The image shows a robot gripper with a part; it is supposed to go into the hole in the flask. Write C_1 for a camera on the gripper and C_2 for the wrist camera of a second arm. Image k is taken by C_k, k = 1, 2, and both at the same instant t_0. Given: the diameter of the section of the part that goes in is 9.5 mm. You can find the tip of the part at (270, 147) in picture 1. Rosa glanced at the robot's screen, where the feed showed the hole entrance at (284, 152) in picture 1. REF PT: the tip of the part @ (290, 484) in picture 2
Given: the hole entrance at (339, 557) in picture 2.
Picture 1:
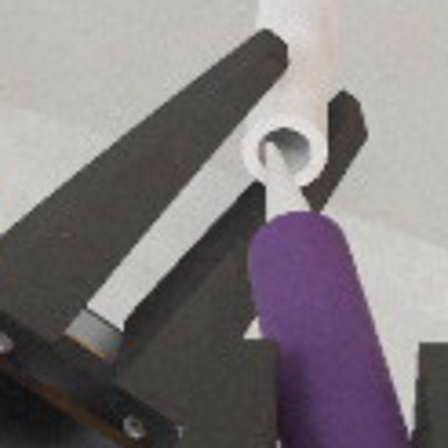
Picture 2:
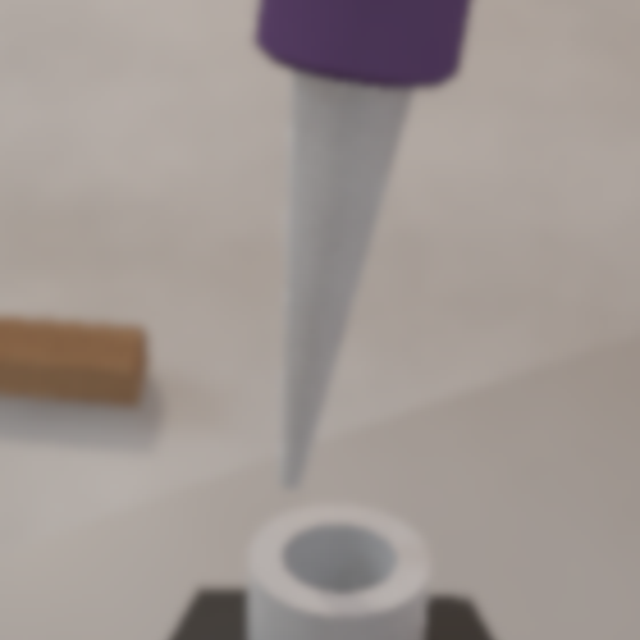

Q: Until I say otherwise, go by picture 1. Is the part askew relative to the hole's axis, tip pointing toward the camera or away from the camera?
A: Away
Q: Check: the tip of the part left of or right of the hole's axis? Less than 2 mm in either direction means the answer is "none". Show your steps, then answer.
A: Tip at (270, 147), hole at (284, 152)
Gap along the axis ≈ 6.2 mm
Pushed straight in, it lands at (272, 131)
Its miss has a component of 14.1 px left
Scale that way ≈ 5.52 px/mm
Offset = 14.1 / 5.52 = 2.6 mm
Answer: Left
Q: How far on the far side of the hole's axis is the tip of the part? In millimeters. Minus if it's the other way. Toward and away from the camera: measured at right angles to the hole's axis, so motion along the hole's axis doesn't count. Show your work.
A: Picture 1: tip at (270, 147), hole at (284, 152)
Picture 2: tip at (290, 484), hole at (339, 557)
Let g be the gap along the axis, d the offset away from picture 1's camera, and s the offset to the right in picture 1
s ≈ -2.6 mm
In picture 1 it looks -0.7 mm out along the axis: 0.46 g + 0.89 d + 0.01 s = -0.7
In picture 2 it looks 5.9 mm out along the axis: 0.8 g - 0.48 d + 0.37 s = 5.9
Solving: g = 6.2 mm, d = -4.0 mm
Answer: -4.0
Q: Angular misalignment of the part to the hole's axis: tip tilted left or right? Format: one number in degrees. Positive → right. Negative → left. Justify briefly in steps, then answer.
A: Tip at (270, 147)
50 mm back along its center line: (310, 305)
If it were straight, that would be at (252, 311)
The difference has a component of 58.0 px right
At about 7.17 px/mm, that's 58.0 / 7.17 = 8.1 mm
Its tail end leans asin(8.1 / 50) = 9° that way, so its tip points left
Answer: -9
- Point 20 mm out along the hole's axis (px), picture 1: (279, 207)
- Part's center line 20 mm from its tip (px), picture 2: (325, 260)
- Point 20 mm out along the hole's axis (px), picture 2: (349, 352)
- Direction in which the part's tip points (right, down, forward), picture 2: [-0.12, 0.80, 0.59]
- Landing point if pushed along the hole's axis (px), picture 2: (288, 542)
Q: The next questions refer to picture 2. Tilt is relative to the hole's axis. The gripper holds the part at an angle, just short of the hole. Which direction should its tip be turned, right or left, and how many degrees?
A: Right, 7 degrees
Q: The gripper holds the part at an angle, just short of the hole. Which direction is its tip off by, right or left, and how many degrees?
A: Left, 7 degrees
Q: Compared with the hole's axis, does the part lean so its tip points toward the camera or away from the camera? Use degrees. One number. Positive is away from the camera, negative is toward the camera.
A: -7
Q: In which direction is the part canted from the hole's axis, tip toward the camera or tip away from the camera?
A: Toward
